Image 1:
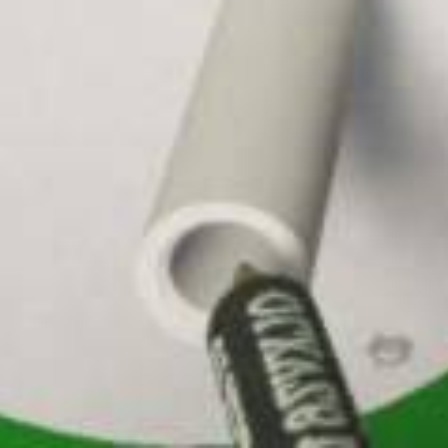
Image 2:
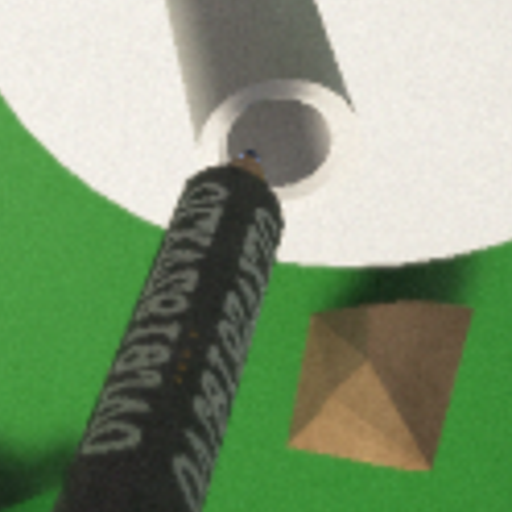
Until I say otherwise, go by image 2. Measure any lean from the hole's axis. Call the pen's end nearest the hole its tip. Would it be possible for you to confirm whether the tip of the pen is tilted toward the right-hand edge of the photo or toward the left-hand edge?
It is tilted toward the right-hand edge.
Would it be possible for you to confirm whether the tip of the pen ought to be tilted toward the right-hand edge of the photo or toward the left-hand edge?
It ought to be tilted toward the left-hand edge.
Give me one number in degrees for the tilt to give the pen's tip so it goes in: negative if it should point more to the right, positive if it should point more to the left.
+15.7°
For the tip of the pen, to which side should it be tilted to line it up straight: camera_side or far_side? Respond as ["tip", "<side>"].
["tip", "camera_side"]
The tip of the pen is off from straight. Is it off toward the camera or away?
away
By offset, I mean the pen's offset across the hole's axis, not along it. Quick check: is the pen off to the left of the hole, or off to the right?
It's off to the left.
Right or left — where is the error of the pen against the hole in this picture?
Left
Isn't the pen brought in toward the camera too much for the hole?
Yes
